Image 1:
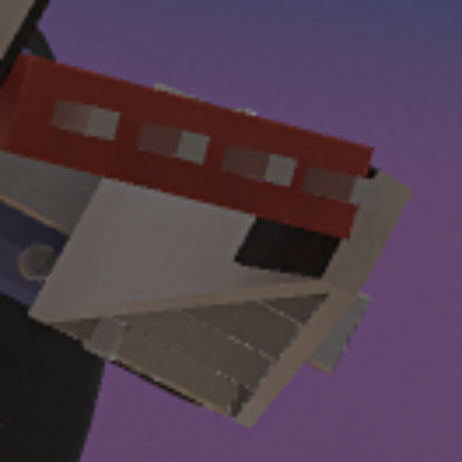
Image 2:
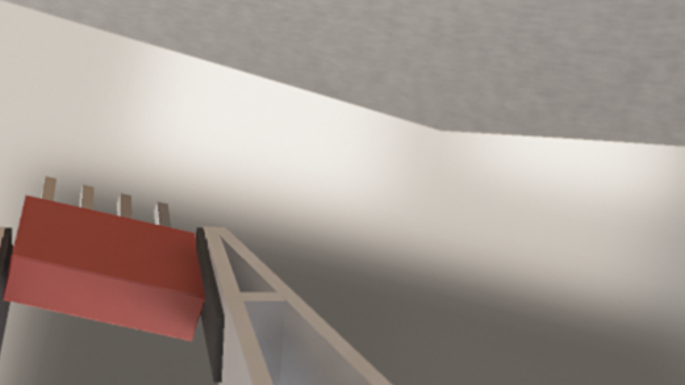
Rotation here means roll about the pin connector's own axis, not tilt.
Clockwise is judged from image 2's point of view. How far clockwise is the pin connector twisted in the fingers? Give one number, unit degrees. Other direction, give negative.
13.9

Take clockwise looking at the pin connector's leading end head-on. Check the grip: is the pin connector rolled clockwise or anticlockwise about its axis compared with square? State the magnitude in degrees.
13.9 degrees anticlockwise
